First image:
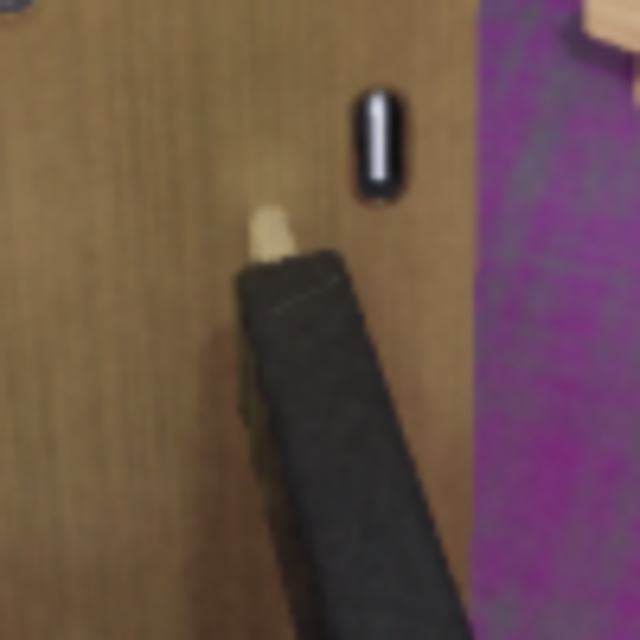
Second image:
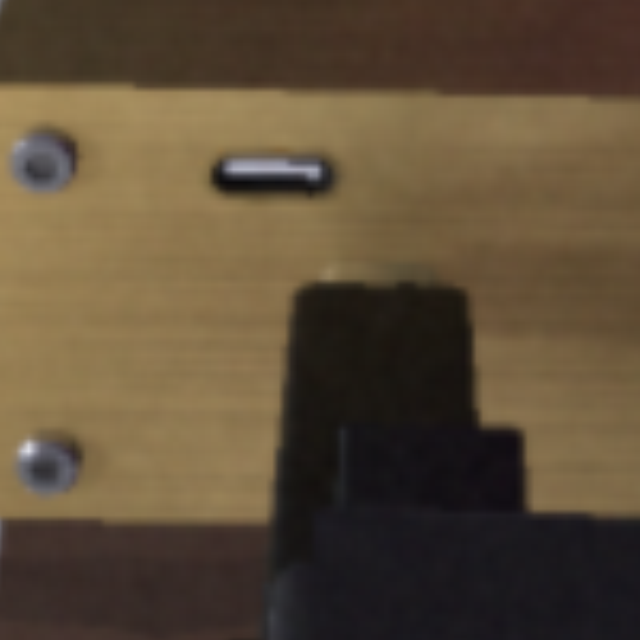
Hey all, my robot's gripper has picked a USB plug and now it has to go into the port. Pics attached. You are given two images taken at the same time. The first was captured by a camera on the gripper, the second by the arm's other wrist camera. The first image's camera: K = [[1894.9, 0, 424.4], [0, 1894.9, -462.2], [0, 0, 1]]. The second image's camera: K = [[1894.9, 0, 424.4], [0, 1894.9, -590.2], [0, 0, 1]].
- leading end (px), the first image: (268, 252)
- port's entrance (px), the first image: (379, 147)
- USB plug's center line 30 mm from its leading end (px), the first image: (375, 622)
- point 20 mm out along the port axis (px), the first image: (417, 366)
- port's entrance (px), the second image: (272, 175)
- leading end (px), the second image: (380, 277)
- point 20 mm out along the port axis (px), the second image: (250, 376)
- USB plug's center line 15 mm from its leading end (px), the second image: (379, 402)
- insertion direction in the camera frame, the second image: [-0.01, -0.22, 0.98]
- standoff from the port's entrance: 0.3 mm
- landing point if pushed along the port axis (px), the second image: (380, 275)
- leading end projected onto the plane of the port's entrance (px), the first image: (267, 249)
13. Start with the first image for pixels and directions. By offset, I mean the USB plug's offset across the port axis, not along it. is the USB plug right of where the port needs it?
no
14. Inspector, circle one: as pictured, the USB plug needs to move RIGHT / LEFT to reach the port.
Right
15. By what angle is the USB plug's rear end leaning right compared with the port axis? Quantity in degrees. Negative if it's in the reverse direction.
8
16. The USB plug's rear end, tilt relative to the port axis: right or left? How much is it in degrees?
right, 8 deg
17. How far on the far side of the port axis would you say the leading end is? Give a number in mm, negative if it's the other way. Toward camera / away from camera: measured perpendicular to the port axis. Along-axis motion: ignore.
7.2
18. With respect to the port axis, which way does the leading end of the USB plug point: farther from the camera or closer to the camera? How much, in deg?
closer, 1 deg
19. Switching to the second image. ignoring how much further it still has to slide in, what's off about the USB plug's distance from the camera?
it's too far
